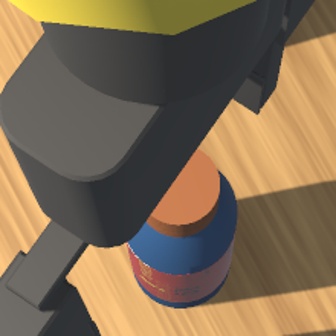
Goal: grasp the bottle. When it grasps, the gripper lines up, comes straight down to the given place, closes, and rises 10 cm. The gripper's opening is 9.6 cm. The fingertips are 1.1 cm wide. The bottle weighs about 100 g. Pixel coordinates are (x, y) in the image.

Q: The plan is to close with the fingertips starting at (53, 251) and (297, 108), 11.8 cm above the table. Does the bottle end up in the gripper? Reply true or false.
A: true
